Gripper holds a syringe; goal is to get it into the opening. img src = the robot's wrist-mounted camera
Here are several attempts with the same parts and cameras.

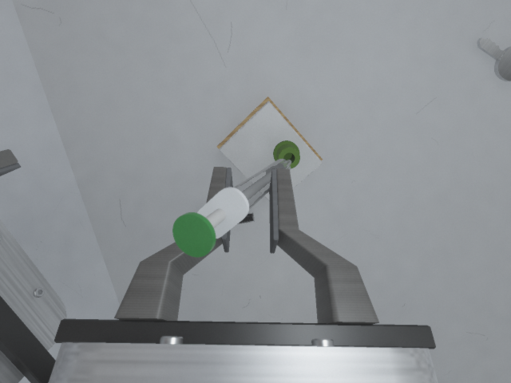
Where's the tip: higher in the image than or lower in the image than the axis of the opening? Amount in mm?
0 mm
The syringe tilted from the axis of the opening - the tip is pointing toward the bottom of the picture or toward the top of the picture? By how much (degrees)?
down, 1°
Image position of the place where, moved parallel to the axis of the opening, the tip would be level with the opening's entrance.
[286, 158]
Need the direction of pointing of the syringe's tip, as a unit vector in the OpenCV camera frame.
[0.34, -0.27, 0.90]

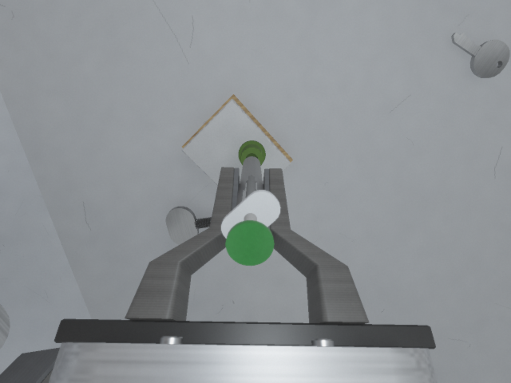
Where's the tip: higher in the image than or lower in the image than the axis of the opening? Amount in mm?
0 mm
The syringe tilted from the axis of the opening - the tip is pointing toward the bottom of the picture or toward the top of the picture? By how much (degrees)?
0°
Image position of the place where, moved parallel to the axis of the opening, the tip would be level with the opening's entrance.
[251, 159]
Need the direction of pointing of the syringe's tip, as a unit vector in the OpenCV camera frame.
[-0.01, -0.31, 0.95]

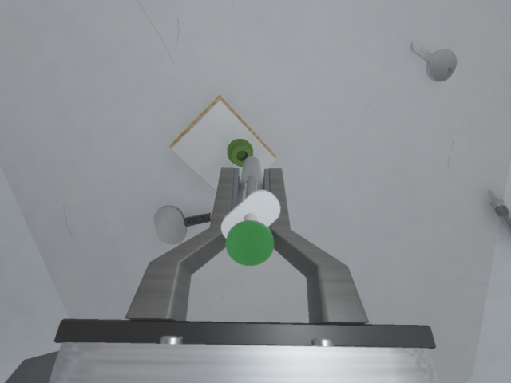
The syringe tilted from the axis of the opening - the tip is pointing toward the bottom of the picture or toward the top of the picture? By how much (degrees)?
0°
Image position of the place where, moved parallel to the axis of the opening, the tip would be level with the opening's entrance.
[249, 156]
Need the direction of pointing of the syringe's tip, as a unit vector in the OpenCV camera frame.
[-0.01, -0.31, 0.95]

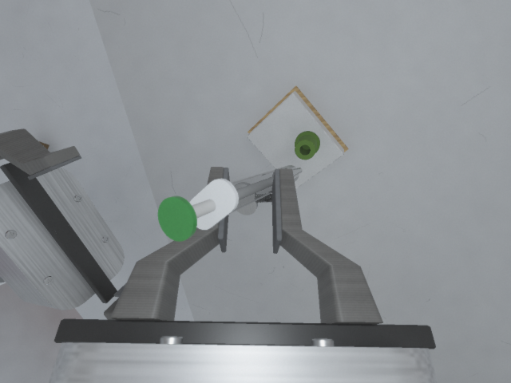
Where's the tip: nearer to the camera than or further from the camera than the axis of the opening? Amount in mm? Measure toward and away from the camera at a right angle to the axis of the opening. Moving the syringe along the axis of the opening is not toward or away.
further, 3 mm
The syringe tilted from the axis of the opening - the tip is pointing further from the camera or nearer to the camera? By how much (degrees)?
further, 9°
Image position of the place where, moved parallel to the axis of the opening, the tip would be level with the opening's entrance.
[304, 155]
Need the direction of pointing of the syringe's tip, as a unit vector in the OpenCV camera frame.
[0.44, -0.19, 0.88]

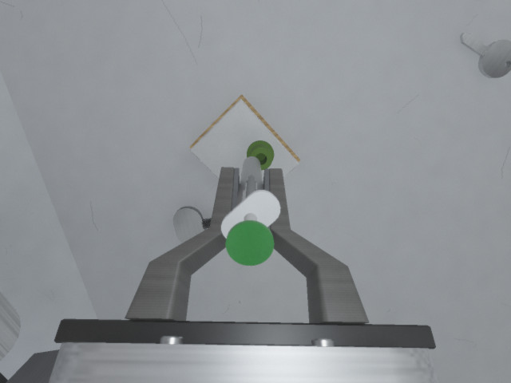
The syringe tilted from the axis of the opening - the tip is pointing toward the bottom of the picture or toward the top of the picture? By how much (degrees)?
0°
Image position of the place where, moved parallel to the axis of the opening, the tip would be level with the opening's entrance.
[251, 159]
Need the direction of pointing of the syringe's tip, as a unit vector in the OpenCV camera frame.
[-0.01, -0.31, 0.95]

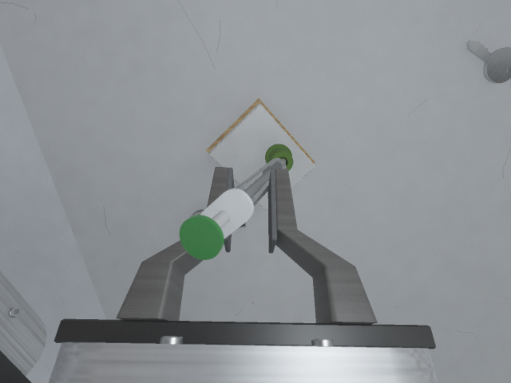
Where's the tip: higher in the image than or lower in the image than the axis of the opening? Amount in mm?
higher, 2 mm
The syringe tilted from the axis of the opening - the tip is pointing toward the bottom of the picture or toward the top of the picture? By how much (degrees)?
down, 1°
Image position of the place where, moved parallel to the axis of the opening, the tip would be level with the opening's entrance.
[282, 159]
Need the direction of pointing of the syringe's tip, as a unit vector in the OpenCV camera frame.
[0.29, -0.28, 0.91]

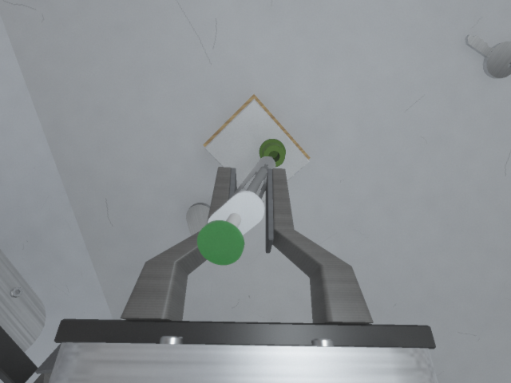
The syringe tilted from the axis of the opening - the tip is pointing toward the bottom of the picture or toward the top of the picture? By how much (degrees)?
0°
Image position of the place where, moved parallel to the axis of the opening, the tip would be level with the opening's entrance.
[269, 156]
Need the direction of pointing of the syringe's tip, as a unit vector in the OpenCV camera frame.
[0.17, -0.31, 0.94]

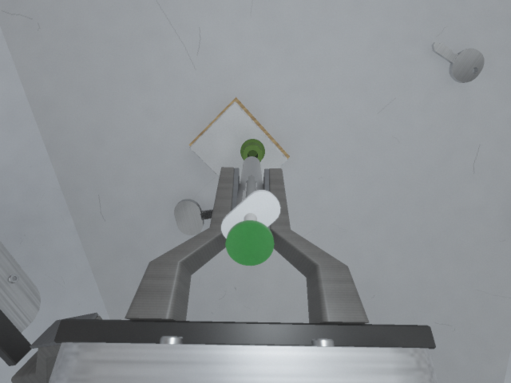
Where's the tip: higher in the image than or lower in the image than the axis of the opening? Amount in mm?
higher, 1 mm
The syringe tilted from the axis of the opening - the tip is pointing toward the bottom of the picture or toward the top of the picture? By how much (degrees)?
0°
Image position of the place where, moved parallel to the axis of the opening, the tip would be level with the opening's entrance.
[252, 153]
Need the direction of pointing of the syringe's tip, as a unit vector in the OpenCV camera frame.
[-0.01, -0.31, 0.95]
